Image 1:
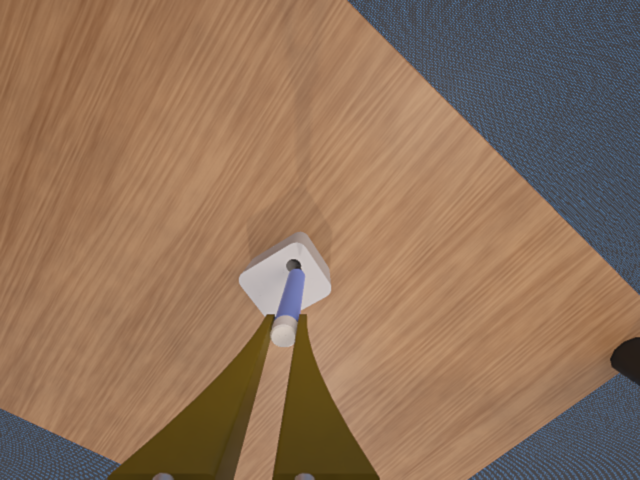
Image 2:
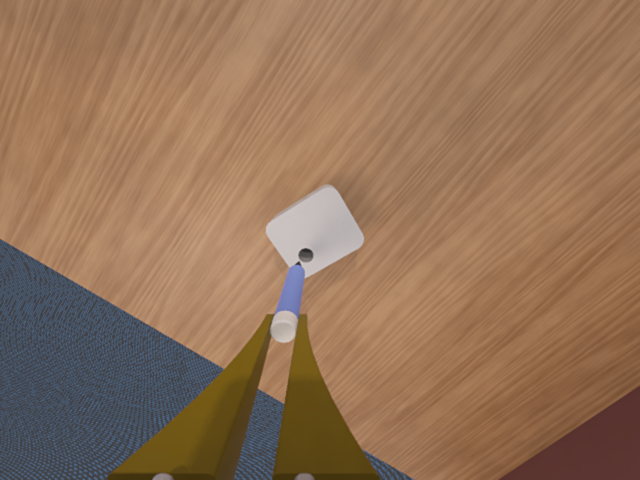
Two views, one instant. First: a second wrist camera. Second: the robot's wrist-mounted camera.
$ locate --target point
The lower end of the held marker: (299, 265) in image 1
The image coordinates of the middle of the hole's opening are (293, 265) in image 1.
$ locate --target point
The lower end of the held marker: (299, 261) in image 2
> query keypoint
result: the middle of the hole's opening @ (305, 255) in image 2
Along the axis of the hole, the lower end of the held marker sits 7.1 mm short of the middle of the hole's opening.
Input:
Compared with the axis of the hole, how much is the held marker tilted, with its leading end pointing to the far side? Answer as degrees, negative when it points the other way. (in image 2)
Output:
0

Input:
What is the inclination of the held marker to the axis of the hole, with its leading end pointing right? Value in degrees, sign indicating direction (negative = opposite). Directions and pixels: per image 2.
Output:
0

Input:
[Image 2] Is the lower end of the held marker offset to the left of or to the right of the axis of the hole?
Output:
left

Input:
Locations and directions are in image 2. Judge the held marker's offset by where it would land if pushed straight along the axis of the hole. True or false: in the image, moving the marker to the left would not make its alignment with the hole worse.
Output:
False

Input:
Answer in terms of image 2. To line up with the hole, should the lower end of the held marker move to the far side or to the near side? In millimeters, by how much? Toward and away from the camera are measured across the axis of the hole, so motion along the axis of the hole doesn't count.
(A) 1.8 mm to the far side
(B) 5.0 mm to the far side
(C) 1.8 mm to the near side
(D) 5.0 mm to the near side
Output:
D
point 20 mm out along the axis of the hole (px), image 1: (291, 274)
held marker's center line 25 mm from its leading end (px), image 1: (296, 275)
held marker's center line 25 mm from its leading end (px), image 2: (296, 272)
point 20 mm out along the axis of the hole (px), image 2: (304, 262)
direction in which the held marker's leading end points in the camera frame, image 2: [0.00, -0.29, 0.96]
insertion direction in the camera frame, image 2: [0.00, -0.29, 0.96]
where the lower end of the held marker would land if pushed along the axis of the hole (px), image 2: (299, 258)
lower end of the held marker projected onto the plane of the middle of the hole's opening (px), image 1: (299, 262)

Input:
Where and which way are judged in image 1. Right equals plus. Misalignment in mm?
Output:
5.3 mm

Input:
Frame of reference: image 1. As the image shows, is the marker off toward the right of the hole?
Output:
Yes

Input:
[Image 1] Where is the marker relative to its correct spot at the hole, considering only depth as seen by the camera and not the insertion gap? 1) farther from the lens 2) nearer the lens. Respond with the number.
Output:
2

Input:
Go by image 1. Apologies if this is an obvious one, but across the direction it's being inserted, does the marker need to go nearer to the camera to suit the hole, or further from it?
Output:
further
